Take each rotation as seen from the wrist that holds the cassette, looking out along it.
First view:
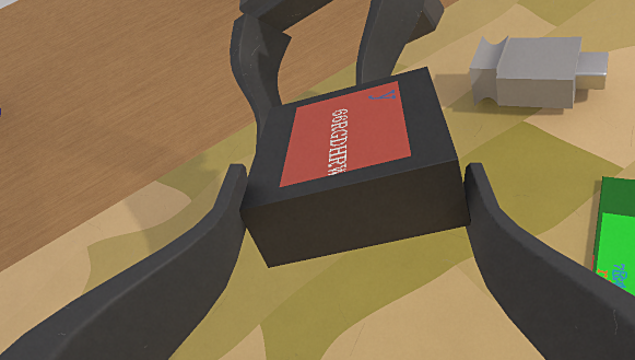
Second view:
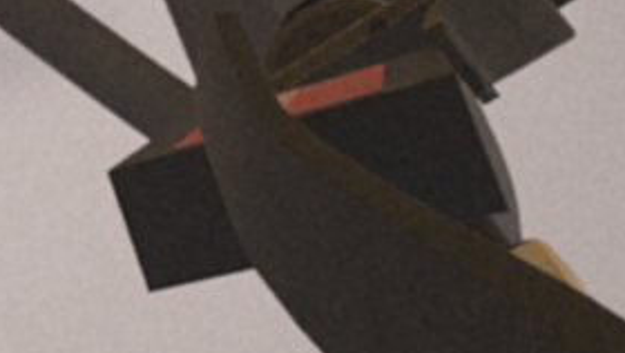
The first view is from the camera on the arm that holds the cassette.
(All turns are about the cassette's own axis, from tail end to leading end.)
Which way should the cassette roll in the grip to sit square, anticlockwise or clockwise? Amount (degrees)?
clockwise, 16 degrees
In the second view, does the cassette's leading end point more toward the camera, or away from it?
toward
